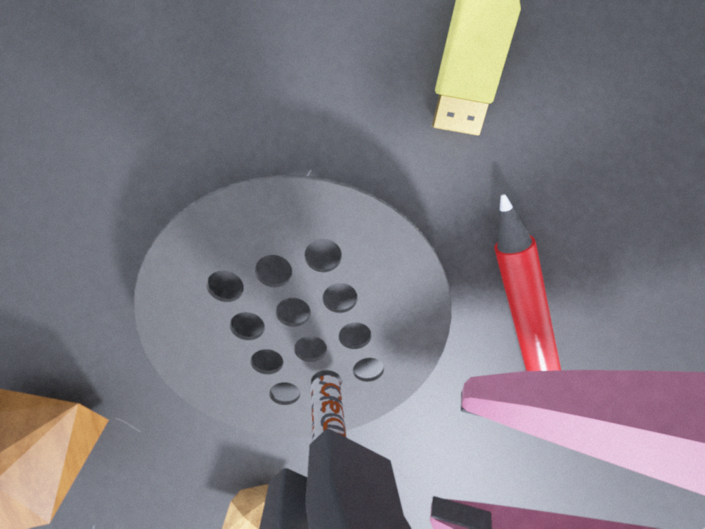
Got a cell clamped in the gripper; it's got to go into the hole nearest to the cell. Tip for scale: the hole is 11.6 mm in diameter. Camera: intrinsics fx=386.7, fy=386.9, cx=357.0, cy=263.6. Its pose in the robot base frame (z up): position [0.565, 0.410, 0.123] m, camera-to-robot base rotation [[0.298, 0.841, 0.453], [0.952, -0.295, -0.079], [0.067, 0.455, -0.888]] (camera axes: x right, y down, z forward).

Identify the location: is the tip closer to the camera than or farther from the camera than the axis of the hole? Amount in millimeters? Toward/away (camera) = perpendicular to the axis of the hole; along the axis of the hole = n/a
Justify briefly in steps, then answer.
Tip at (325, 386), hole at (326, 382)
Gap along the axis ≈ 5.6 mm
Pushed straight in, it lands at (325, 374)
Its miss has a component of 7.1 px closer to the camera
Scale that way ≈ 2.05 px/mm
Offset = 7.1 / 2.05 = 3.5 mm
So: closer, 3.5 mm
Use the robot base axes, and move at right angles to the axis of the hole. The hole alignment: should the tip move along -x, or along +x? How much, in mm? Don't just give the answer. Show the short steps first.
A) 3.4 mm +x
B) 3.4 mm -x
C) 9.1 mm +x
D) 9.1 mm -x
Move right ≈ 0.2 mm, along [0.34, 0.94, 0.00]
Move farther from the camera ≈ 3.5 mm, along [0.94, -0.34, 0.00]
x: 0.2 × 0.34 + 3.5 × 0.94 = 3.4 mm
So: A
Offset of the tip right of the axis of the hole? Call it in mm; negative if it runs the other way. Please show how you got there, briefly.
Tip at (325, 386), hole at (326, 382)
Gap along the axis ≈ 5.6 mm
Pushed straight in, it lands at (325, 374)
Its miss has a component of 0.4 px left
Scale that way ≈ 2.71 px/mm
Offset = 0.4 / 2.71 = 0.1 mm
So: -0.1
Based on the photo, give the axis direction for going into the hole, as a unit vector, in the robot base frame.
[0.00, 0.00, -1.00]
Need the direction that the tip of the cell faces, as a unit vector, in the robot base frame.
[-0.01, -0.06, -1.00]
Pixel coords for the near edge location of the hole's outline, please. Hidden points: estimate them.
(326, 370)
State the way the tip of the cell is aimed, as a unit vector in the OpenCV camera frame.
[-0.12, -0.44, 0.89]
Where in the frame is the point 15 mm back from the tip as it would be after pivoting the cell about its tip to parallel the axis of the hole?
(325, 420)
